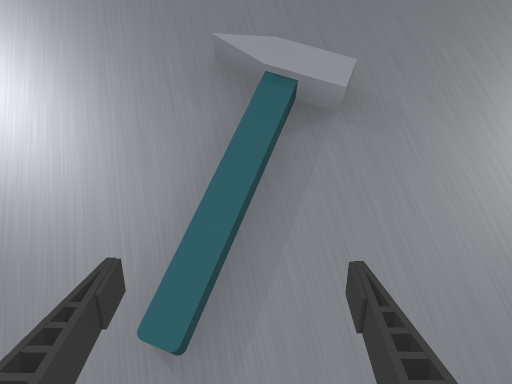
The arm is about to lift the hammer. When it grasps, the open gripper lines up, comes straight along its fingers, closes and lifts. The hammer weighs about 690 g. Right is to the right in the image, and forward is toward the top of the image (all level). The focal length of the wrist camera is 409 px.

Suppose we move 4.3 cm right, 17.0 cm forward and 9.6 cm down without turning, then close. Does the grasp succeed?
No.

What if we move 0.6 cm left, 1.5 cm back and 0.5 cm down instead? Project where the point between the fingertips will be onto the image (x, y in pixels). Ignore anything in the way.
(218, 317)

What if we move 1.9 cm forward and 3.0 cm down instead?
(239, 253)
